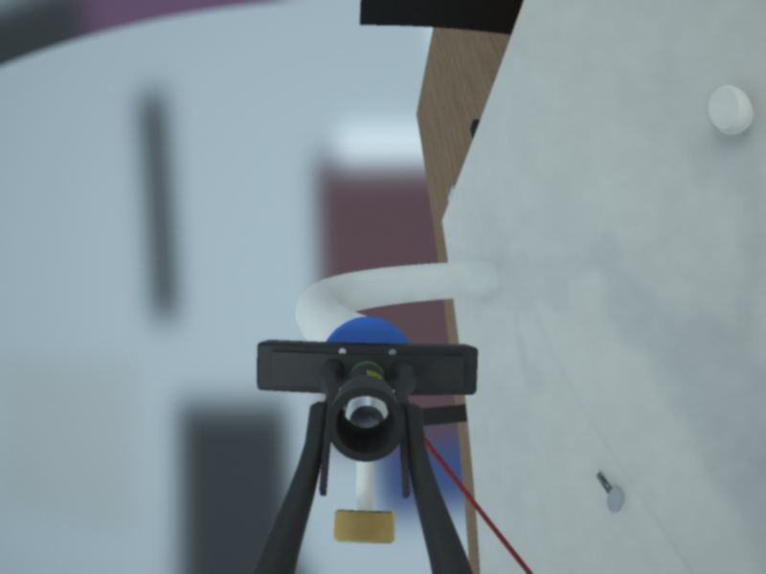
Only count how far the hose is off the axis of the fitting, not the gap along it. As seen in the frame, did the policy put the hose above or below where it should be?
Above
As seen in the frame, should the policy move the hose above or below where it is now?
Below
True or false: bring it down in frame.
True
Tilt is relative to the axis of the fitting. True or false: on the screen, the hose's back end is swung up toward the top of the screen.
True
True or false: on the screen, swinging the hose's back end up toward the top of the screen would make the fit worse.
True
